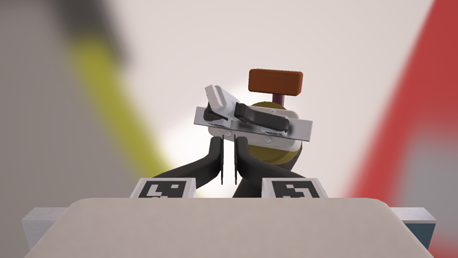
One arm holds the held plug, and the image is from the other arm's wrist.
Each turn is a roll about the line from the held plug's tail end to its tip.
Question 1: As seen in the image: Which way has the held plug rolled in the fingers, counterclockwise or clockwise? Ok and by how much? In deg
Counterclockwise, 31.6°
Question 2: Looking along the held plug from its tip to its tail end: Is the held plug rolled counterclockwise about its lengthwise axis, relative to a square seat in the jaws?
Yes
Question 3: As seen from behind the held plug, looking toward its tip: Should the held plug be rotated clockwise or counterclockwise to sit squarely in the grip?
Counterclockwise
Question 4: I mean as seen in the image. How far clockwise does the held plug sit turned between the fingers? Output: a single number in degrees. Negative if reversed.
-31.6
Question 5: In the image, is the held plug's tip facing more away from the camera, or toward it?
Toward
